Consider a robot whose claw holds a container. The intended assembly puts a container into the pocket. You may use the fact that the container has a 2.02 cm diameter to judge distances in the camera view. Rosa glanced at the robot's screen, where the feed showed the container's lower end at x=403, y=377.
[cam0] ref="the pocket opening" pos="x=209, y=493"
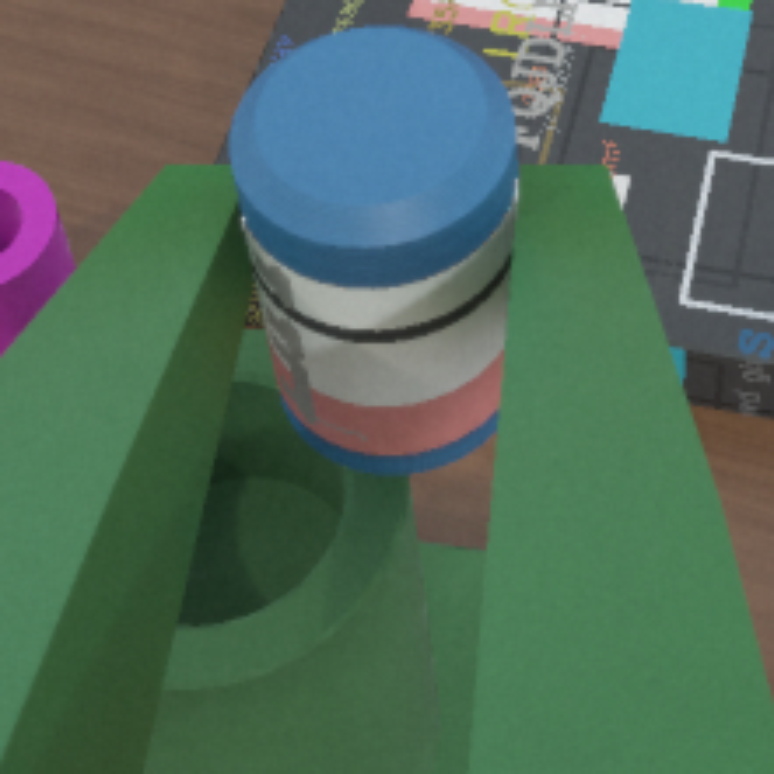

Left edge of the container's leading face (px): x=306, y=400
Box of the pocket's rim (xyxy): [73, 376, 344, 621]
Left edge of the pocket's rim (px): x=73, y=526
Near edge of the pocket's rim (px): x=228, y=616
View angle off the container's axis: 32.7°
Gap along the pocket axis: 1.8 mm
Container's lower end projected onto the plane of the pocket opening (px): x=405, y=389
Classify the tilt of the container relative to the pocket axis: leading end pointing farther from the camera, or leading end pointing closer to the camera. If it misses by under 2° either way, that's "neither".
neither
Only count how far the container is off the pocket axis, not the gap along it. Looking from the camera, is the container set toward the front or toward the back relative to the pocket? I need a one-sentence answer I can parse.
It is set toward the back.
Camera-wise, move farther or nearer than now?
Nearer
